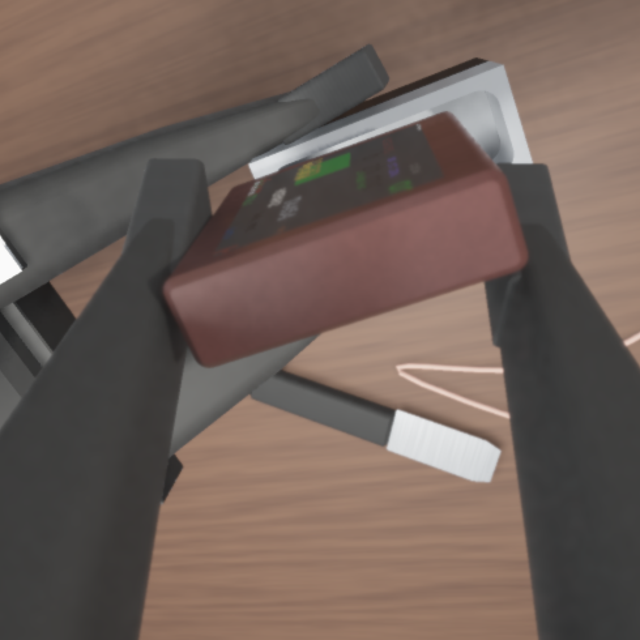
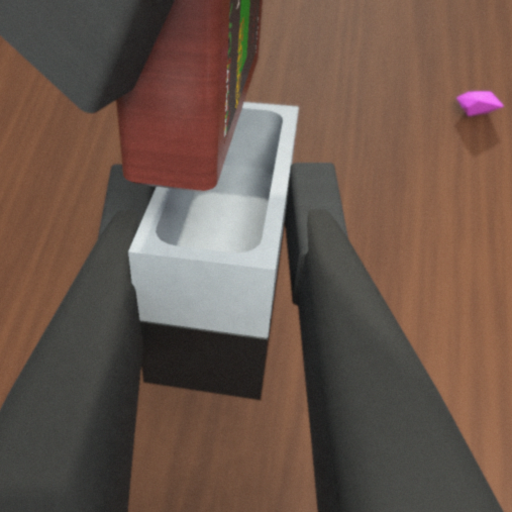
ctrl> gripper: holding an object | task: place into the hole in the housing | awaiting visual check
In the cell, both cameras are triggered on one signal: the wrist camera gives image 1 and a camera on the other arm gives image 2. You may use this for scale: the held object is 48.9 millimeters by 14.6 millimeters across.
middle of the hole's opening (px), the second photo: (227, 167)
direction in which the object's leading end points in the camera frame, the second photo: [-0.01, 0.72, 0.69]
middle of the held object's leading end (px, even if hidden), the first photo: (348, 182)
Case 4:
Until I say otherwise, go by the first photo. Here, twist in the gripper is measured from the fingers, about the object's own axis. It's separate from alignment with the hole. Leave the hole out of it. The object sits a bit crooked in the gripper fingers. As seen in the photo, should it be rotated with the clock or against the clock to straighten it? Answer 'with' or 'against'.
with
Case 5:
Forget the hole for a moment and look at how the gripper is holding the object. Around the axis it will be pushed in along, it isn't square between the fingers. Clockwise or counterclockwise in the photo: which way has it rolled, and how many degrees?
counterclockwise, 21 degrees
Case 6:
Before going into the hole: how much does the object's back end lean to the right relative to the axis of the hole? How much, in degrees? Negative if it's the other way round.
-1
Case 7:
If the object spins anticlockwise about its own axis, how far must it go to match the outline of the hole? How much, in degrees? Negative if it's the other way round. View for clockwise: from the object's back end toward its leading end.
1
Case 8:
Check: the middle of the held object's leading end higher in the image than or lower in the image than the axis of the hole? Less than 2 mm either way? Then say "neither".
neither
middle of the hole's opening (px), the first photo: (392, 169)
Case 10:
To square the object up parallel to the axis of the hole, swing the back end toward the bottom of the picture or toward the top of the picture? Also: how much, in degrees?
up, 1°
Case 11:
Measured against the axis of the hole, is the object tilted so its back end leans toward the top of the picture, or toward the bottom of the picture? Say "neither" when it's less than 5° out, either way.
neither
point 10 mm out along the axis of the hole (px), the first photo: (394, 178)
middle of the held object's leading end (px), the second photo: (200, 114)
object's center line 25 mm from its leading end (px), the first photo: (346, 213)
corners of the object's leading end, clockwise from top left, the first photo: (234, 191), (448, 115), (465, 172), (256, 244)
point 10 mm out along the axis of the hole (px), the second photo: (228, 124)
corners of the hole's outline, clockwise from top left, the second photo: (204, 104), (284, 111), (259, 255), (150, 242)
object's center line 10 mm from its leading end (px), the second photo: (200, 60)
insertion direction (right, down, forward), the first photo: [0.03, -0.34, 0.94]
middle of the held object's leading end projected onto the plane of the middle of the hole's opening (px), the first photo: (348, 167)
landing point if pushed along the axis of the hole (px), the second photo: (200, 189)
